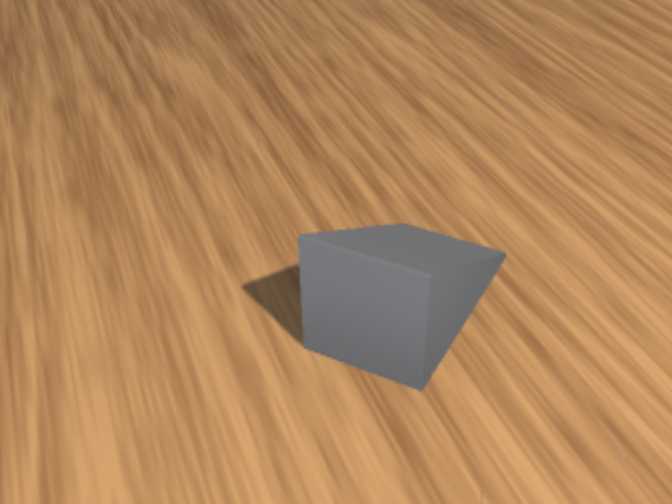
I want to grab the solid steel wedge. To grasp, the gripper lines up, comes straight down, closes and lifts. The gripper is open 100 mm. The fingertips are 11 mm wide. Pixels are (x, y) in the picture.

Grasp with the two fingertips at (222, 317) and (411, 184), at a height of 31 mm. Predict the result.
It slips out of the fingers as they lift.
